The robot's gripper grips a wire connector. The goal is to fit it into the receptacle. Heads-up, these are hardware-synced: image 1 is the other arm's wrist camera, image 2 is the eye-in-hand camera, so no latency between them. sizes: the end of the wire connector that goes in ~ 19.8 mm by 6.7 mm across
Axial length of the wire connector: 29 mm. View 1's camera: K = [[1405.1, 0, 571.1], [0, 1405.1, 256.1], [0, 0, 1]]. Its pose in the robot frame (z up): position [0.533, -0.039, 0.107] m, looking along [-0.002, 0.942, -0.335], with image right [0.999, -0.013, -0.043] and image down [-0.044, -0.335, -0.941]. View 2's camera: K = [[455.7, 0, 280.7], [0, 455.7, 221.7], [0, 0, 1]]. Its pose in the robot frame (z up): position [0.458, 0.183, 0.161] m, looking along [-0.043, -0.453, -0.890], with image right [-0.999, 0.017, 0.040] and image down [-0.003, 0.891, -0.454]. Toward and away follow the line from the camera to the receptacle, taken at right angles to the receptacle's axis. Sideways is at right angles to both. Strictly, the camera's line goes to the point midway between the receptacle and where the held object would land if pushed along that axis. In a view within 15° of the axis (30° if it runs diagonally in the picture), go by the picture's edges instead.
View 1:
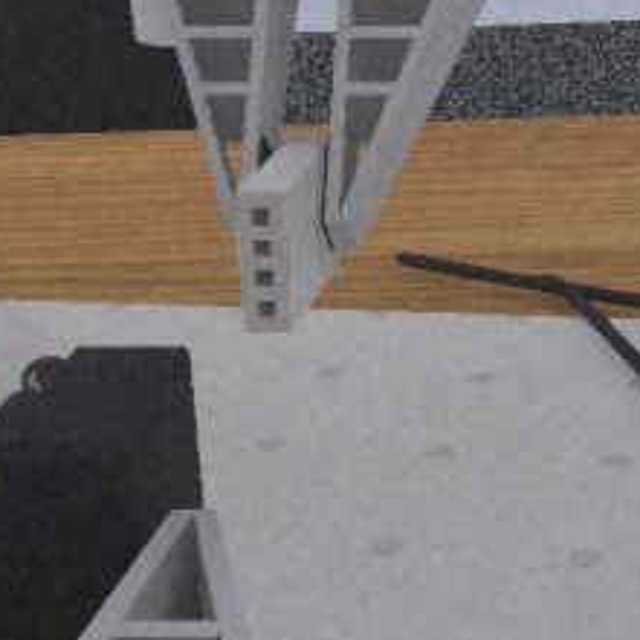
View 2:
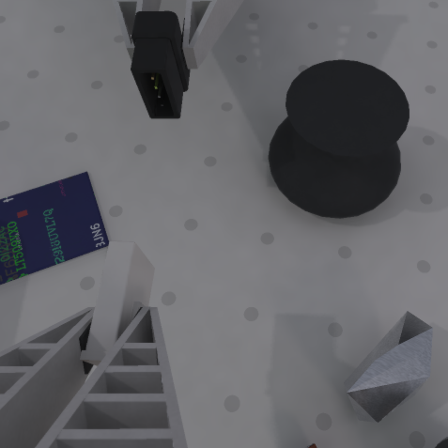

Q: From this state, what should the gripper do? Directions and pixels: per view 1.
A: Swing the wire connector's back end 3 deg to the left, pivoting on its leading end. Move the wire connector 0.6 mm to the right. Then push it straight in.
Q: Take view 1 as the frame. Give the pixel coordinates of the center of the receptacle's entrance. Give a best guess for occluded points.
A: [145, 460]
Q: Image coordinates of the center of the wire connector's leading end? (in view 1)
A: [263, 263]
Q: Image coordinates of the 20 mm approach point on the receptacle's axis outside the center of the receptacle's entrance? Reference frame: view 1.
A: [198, 375]
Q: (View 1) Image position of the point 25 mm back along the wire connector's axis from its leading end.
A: [306, 211]
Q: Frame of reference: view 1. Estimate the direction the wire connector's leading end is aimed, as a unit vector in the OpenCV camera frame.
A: [-0.05, 0.30, -0.95]
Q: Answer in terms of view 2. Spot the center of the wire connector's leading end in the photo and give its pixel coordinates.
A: [133, 255]
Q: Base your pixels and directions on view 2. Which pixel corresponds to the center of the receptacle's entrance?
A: [157, 96]
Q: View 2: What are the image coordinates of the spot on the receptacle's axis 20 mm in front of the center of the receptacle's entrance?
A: [149, 147]
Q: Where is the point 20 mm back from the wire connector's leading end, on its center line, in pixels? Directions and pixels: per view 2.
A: [119, 330]
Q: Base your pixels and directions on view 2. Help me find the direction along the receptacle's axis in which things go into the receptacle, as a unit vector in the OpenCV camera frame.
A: [0.00, -0.90, 0.44]
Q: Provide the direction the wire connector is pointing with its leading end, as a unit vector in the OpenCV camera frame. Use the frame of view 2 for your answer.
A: [0.04, -0.90, 0.42]
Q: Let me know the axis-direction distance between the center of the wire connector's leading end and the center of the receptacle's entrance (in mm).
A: 55.3 mm
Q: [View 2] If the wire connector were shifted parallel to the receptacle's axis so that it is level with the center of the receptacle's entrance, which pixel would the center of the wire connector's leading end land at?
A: [157, 94]
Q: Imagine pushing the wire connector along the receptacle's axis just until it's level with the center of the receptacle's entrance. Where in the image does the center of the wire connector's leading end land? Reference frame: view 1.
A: [140, 455]
